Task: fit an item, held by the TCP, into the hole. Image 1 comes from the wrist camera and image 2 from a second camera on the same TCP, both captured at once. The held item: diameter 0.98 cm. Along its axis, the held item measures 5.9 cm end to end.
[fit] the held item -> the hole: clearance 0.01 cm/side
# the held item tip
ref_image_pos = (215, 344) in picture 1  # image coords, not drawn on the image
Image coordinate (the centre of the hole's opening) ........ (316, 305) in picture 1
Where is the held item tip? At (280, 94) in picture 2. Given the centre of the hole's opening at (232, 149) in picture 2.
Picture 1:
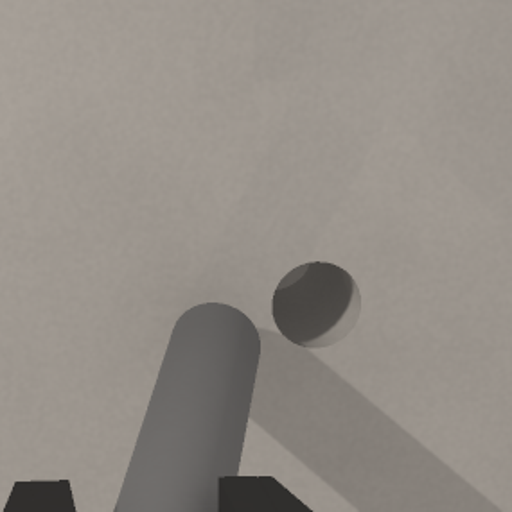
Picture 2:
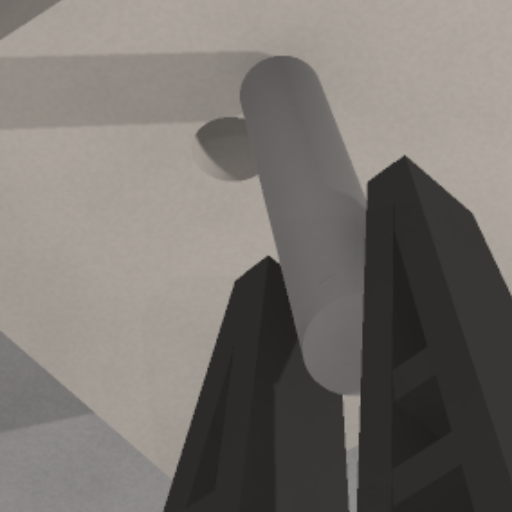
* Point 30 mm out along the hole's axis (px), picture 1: (393, 400)
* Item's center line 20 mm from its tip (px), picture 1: (195, 424)
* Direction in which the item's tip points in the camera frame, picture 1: [0.25, -0.24, 0.94]
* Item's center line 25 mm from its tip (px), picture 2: (308, 180)
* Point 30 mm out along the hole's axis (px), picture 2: (219, 318)
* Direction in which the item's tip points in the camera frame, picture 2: [-0.15, -0.35, 0.93]
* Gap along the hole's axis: 3.0 mm
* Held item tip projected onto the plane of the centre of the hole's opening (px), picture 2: (281, 79)
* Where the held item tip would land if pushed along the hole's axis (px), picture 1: (210, 335)
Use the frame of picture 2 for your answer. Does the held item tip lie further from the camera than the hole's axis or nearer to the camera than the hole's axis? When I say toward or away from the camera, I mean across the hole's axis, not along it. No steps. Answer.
Nearer
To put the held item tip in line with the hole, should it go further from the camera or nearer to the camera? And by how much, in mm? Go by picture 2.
10.9 mm further
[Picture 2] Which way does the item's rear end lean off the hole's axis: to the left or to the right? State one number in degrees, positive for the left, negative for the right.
-6.7
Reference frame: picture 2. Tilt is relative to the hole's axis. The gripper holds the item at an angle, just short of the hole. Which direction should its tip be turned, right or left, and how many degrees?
Right, 6.7 degrees
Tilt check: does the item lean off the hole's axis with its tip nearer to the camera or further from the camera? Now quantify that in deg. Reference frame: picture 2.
14.9° further
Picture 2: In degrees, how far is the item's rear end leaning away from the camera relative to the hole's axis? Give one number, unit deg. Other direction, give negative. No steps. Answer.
-14.9
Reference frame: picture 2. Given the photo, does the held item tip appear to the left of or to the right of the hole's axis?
Right
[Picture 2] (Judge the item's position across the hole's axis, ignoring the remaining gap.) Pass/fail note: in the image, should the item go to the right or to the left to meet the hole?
To the left
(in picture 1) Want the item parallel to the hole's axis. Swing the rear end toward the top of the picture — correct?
Yes
